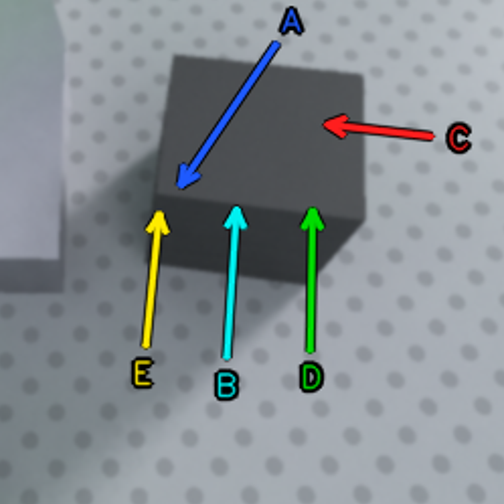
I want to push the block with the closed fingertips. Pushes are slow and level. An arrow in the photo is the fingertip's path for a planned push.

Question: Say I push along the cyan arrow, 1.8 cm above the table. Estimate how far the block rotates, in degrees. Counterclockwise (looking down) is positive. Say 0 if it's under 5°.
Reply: 0
